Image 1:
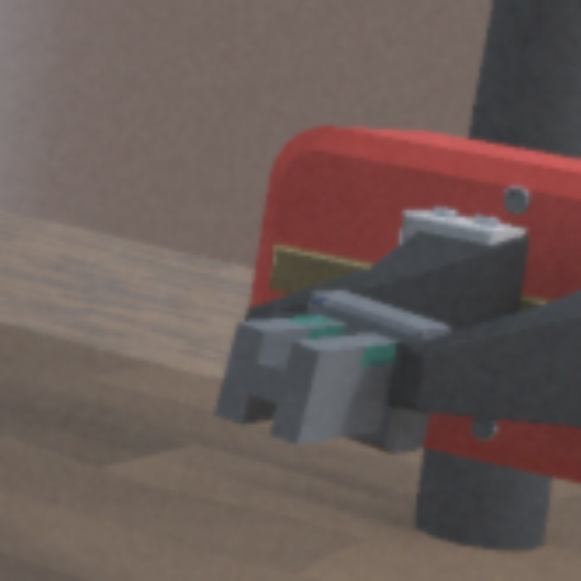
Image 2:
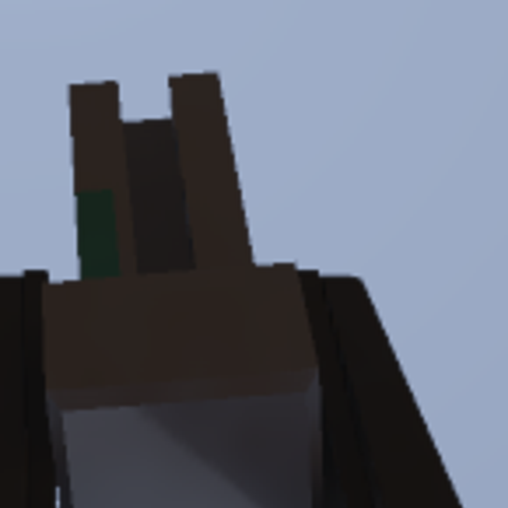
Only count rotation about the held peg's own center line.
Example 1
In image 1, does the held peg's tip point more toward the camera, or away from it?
Toward

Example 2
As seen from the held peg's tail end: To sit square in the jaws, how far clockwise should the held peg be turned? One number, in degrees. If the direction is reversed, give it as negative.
6

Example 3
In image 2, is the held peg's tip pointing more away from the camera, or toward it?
Away
